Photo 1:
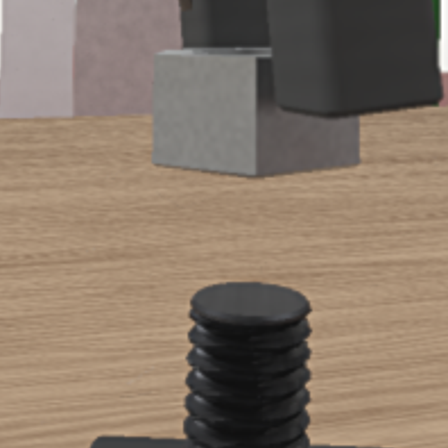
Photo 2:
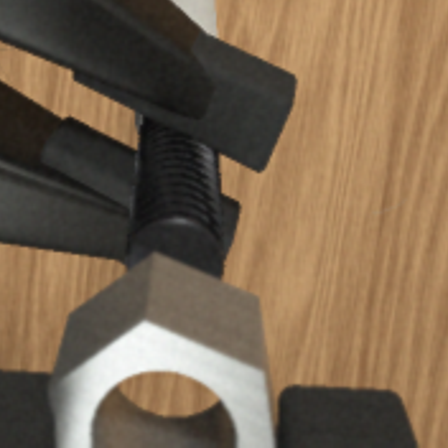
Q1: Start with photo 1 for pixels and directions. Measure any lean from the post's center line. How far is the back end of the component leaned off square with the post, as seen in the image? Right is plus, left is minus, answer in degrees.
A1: -2°
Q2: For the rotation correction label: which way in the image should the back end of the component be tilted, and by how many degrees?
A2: Right, 2°
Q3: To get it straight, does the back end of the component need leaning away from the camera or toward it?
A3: Away from the camera
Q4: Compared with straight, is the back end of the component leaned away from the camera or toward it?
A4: Toward the camera
